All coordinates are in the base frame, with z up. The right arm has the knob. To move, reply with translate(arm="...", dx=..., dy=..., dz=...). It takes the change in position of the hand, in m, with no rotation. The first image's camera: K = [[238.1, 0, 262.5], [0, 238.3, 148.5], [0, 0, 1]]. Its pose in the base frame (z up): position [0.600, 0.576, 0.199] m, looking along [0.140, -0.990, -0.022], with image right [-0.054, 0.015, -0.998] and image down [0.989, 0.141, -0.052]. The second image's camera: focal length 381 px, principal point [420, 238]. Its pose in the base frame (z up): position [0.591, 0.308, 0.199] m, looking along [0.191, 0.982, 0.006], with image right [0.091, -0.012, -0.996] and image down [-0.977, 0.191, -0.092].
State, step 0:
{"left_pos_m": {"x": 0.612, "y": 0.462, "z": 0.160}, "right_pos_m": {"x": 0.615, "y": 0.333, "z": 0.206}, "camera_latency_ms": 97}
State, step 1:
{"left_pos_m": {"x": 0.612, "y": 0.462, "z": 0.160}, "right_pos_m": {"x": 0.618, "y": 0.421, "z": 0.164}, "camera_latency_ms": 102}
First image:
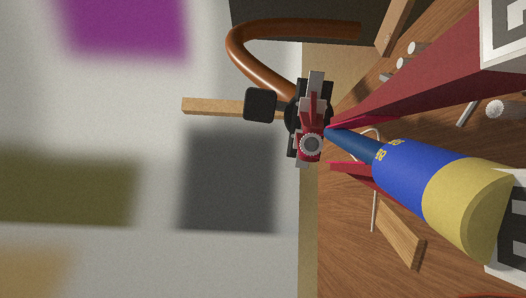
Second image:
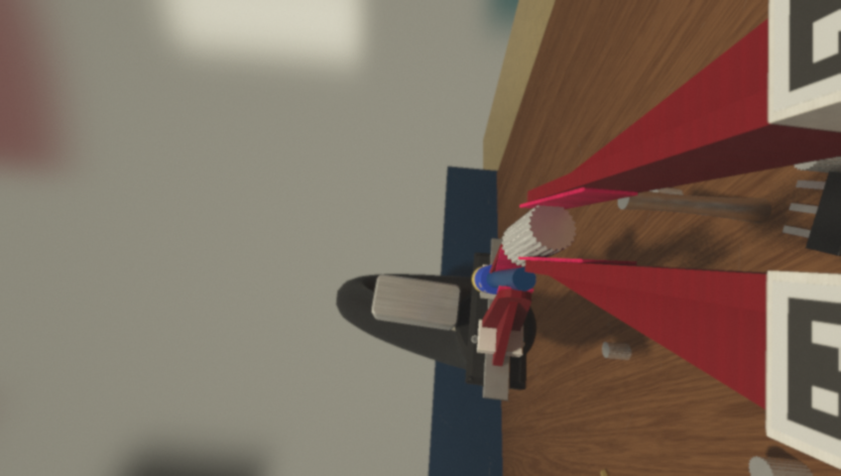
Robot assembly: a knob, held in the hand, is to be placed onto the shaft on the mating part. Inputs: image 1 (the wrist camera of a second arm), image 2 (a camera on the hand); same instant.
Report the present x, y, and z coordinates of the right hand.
{"x": 0.618, "y": 0.421, "z": 0.164}
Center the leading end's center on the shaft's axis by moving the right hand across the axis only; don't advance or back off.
translate(arm="right", dx=-0.011, dy=0.001, dz=-0.006)
